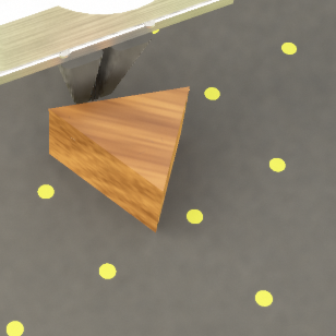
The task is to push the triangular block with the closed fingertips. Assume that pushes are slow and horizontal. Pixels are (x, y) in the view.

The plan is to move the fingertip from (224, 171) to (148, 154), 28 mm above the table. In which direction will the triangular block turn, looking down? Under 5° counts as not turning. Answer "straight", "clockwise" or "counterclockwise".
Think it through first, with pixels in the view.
In the view, it goes mostly left.
The center of mass is at (130, 150). Projected to the push's height, it's at (132, 134).
The push's line passes below the center of mass.
Pushing left, below the center of mass, turns it clockwise.
Answer: clockwise
